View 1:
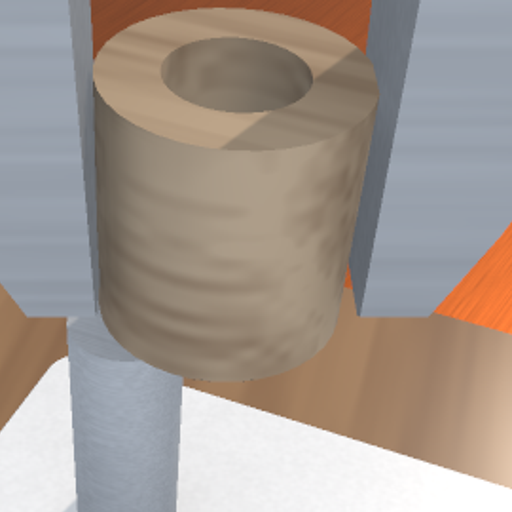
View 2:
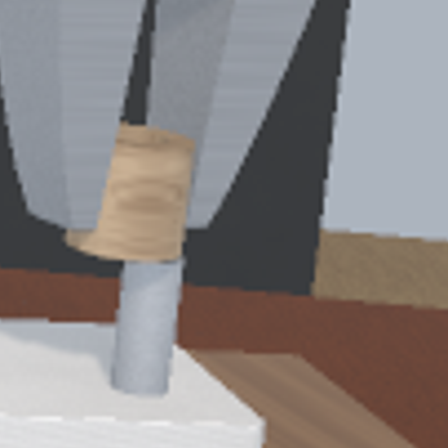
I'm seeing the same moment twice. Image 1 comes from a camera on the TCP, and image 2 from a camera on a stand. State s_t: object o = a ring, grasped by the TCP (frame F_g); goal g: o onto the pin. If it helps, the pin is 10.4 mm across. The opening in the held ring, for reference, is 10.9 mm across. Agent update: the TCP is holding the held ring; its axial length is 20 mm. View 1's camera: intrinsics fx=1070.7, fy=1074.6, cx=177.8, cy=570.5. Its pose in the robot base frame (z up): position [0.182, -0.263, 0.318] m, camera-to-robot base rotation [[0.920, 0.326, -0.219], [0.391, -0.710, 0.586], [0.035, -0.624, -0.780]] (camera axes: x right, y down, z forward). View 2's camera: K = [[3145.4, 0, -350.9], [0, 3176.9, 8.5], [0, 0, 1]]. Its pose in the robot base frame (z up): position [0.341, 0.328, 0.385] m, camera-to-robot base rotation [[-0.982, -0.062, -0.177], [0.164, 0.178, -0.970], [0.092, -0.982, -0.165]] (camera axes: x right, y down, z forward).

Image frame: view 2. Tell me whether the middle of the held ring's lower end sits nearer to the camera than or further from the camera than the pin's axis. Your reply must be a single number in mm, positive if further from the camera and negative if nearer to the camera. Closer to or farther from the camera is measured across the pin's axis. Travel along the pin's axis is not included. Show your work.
View 2: leading end at (122, 247), pin at (154, 256)
View 1: leading end at (218, 304), pin at (126, 322)
Let g be the gap along the axis, d the offset away from view 2's camera, and s the offset to the right in view 2
s ≈ -5.7 mm
In view 2 it looks 0.7 mm out along the axis: 0.97 g + 0.22 d = 0.7
In view 1 it looks 7.9 mm across the axis (right is positive): -0.7 d - 0.71 s = 7.9
Solving: g = 2.0 mm, d = -5.5 mm
Answer: -5.5
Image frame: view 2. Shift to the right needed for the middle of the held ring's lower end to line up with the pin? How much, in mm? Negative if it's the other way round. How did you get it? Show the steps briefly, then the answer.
Leading end at (122, 247), pin at (154, 256)
Gap along the axis ≈ 2.0 mm
Pushed straight on, it lands at (121, 259)
Its miss has a component of 32.4 px to the left
Scale that way ≈ 5.7 px/mm
Offset = 32.4 / 5.7 = 5.7 mm
Answer: +5.7
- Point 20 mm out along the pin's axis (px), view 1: (125, 99)
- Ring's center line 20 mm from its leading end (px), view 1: (236, 74)
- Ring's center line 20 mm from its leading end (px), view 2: (136, 136)
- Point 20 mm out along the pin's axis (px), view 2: (167, 145)
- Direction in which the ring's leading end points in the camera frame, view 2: [-0.09, 0.98, 0.17]
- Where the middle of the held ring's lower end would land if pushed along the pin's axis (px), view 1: (217, 323)
